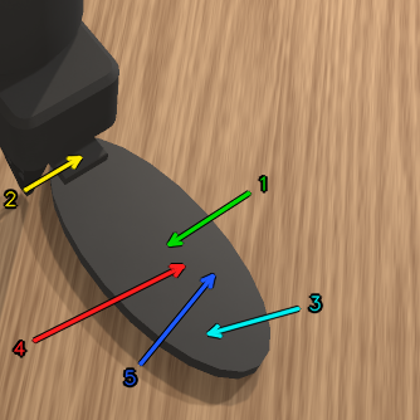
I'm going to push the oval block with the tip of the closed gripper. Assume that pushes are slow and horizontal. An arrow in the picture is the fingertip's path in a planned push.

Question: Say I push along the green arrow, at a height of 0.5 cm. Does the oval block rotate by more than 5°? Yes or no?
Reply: No
